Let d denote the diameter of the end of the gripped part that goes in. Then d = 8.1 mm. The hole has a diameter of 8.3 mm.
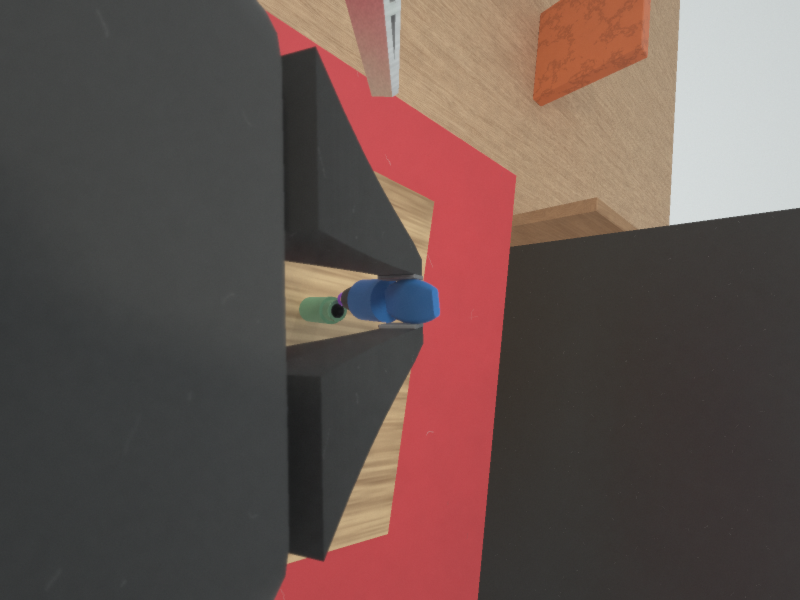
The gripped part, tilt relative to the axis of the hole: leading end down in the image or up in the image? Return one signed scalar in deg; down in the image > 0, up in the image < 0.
-1
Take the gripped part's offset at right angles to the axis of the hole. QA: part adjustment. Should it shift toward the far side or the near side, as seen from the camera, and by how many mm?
Near side, 3 mm
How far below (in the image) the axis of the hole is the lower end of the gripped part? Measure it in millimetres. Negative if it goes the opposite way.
-7
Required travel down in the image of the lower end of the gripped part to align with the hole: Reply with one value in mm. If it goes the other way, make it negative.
+7
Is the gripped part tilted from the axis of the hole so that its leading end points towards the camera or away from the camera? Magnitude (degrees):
1° towards
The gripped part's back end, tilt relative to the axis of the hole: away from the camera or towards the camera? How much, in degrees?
1° away
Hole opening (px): [337, 310]
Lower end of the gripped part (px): [342, 299]
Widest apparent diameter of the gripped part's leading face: 13 px
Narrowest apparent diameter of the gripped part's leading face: 11 px
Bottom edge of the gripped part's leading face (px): [342, 305]
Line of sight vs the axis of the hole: 28°
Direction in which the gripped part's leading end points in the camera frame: [-0.64, -0.02, 0.77]
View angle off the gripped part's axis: 30°
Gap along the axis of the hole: 0 mm
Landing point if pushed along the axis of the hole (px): [342, 299]
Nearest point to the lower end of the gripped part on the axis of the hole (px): [337, 310]
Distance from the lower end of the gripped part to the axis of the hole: 8 mm
